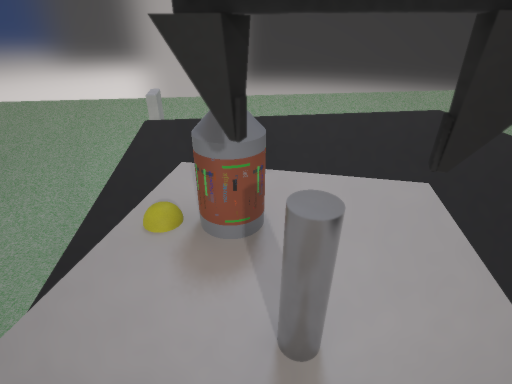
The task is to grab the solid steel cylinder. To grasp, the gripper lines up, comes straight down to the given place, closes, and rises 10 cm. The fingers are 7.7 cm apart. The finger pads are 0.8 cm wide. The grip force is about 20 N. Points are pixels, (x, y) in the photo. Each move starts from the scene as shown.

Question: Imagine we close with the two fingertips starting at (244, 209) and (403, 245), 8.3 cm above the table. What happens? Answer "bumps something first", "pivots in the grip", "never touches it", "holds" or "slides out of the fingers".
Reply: holds

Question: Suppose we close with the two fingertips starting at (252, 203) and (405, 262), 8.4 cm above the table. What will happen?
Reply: It's held firmly, and lifts cleanly.

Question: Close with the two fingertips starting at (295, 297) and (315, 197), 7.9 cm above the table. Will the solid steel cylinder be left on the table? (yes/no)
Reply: no

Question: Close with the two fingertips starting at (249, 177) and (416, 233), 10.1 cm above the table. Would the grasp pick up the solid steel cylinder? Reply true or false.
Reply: false

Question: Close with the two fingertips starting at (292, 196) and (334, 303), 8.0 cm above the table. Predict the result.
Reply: It's held firmly, and lifts cleanly.

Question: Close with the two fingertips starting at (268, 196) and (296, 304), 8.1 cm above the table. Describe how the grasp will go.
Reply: A finger catches its edge, and pushes it aside.

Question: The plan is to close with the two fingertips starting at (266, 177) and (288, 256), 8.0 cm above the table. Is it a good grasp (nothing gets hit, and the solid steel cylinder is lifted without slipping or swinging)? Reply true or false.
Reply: false

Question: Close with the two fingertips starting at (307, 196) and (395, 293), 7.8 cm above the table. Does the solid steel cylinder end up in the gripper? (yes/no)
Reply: no

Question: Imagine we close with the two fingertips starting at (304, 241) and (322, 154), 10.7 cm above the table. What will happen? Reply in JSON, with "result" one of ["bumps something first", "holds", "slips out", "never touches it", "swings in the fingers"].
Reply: {"result": "never touches it"}
